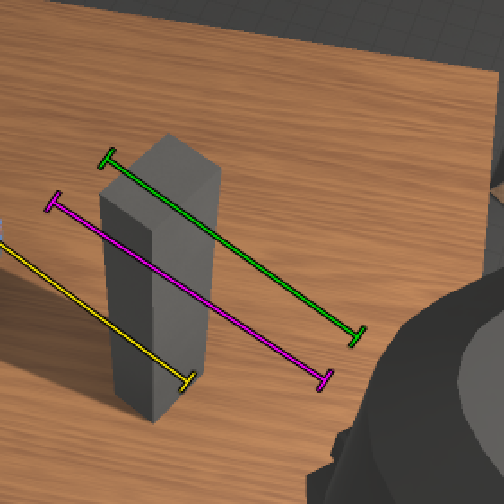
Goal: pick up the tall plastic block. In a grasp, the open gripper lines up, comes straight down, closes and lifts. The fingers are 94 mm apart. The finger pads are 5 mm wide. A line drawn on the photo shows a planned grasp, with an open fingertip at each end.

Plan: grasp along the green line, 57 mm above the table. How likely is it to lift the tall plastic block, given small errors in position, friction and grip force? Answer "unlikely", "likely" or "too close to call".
unlikely
